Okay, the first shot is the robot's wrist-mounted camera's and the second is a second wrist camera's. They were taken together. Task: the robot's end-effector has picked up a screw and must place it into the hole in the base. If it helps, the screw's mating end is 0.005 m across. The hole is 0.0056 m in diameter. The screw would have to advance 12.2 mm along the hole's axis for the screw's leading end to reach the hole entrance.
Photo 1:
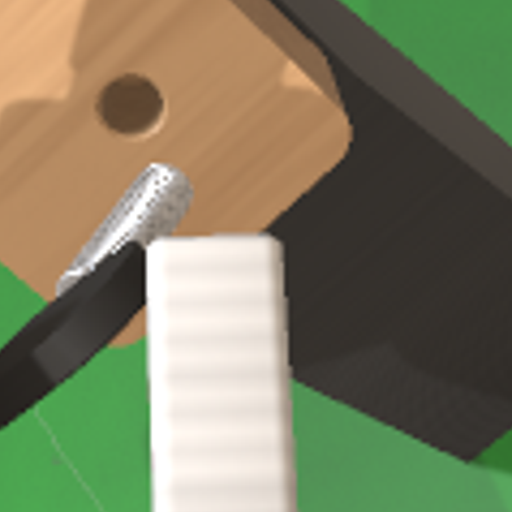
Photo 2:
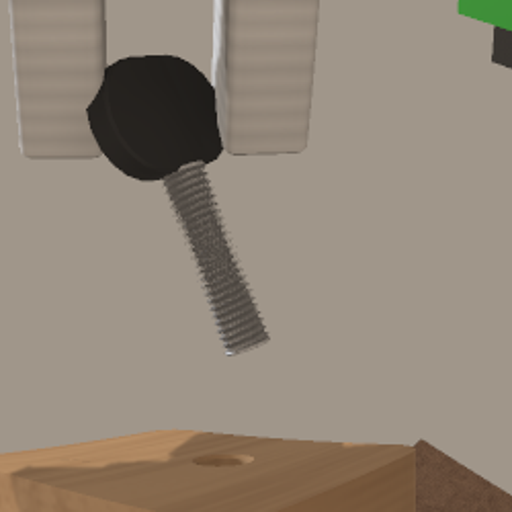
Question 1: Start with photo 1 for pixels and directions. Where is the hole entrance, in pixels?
[131, 107]
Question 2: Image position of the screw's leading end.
[165, 189]
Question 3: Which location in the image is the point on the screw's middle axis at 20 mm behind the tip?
[85, 301]
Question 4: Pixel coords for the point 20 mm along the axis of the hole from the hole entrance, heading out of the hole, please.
[134, 198]
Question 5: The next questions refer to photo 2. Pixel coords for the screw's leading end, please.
[248, 347]
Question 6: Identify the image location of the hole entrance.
[222, 460]
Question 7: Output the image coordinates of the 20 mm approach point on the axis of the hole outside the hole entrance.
[217, 274]
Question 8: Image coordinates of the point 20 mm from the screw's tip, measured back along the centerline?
[180, 166]
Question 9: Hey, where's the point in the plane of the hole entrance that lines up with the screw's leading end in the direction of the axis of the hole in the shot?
[251, 463]
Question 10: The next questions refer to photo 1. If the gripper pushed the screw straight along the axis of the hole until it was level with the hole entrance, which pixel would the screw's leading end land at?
[161, 135]
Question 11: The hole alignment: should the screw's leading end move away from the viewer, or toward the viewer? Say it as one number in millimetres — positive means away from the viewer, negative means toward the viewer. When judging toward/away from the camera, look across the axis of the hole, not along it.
-2.8
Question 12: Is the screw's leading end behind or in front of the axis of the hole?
behind
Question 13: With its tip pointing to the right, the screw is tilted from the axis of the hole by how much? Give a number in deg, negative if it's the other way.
18.6
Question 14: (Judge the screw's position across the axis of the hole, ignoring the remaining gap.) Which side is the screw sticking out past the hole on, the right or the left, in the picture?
right
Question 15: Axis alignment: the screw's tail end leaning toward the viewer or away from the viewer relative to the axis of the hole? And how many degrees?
0.8° away
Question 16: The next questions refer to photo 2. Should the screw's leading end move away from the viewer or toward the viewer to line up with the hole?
away
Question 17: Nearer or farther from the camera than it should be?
nearer
